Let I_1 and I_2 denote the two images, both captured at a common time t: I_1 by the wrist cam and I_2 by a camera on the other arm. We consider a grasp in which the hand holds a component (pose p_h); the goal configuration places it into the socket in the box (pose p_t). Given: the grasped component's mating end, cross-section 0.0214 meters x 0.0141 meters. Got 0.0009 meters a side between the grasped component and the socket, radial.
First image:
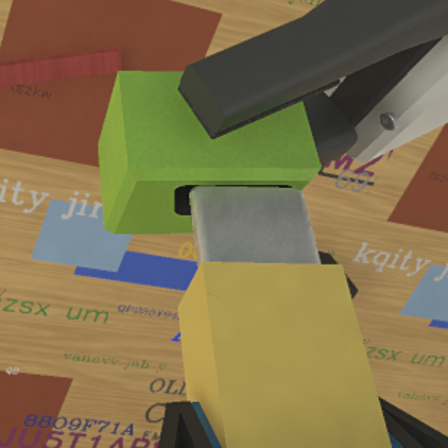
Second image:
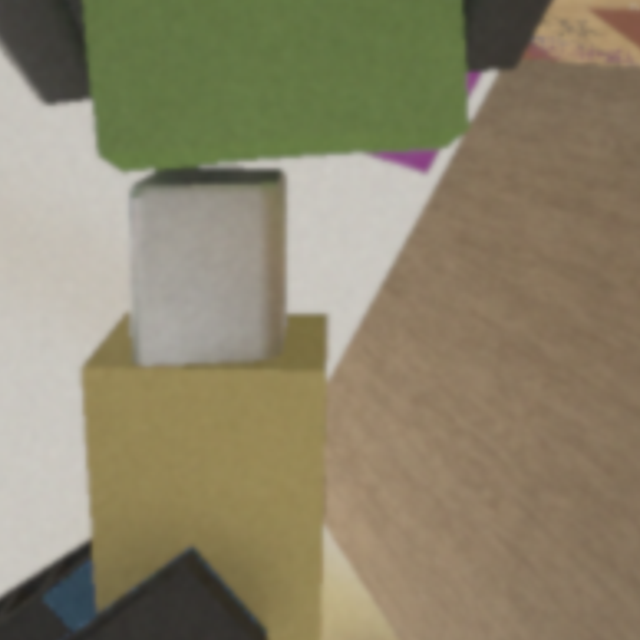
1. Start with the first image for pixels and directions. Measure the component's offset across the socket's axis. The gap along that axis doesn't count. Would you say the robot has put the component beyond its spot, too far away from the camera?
No

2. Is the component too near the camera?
Yes

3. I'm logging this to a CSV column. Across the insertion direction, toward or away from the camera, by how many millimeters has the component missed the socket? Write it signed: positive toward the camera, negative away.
2

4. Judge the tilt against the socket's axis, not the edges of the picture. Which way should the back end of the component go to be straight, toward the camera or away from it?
Away from the camera, by 5°.

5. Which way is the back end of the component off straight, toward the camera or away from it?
Toward the camera, by 5°.

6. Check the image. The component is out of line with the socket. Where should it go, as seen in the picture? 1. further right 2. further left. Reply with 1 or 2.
2

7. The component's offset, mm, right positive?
2 mm

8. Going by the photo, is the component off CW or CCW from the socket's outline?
It's off 3° CCW.
